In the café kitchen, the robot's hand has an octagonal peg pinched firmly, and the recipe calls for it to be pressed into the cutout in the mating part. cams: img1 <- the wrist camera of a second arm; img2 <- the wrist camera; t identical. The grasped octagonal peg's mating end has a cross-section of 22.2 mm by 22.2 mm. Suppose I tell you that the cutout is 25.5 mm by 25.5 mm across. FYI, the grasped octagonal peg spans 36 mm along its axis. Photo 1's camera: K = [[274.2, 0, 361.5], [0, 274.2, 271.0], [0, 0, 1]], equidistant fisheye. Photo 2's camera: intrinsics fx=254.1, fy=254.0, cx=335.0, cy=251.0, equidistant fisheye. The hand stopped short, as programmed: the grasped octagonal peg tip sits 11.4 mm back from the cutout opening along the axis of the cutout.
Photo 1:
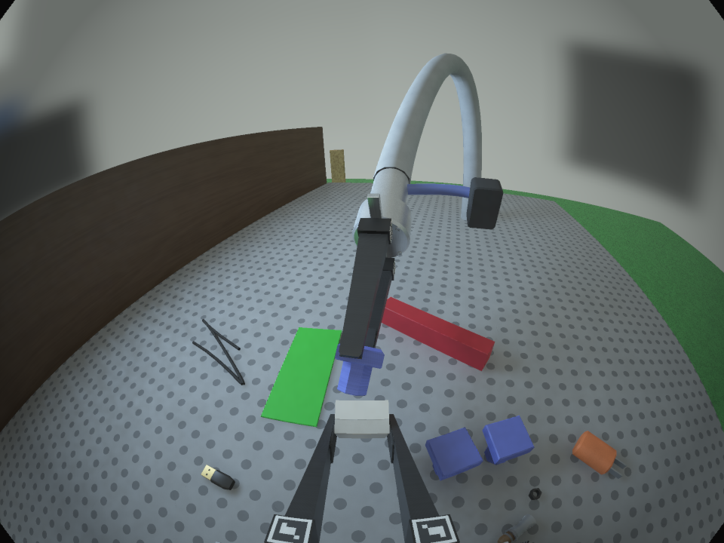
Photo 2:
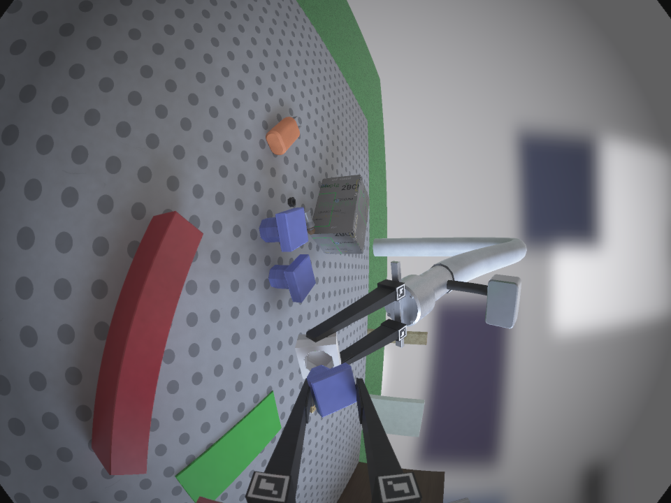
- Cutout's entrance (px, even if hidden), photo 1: (362, 405)
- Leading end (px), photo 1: (351, 391)
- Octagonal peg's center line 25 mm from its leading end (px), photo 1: (358, 360)
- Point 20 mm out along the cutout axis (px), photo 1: (362, 380)
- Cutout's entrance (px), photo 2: (318, 362)
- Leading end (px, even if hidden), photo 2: (319, 377)
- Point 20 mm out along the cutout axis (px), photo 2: (317, 376)
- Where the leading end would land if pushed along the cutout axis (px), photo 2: (319, 369)
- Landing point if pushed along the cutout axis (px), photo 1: (351, 405)
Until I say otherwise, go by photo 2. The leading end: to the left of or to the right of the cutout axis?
Right
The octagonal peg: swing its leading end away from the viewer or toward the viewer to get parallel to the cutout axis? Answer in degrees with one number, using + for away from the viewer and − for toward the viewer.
-20
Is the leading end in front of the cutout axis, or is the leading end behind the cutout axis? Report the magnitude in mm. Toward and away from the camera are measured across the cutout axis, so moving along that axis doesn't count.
Behind, 7.6 mm
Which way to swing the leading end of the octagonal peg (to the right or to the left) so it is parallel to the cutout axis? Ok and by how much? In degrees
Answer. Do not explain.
Right, 24°
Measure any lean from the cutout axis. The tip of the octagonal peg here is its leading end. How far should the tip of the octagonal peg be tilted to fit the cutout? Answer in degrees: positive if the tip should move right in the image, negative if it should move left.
+24°
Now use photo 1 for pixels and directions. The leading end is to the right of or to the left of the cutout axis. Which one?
Left
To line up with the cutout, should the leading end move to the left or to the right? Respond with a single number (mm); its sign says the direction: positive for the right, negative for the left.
7.7
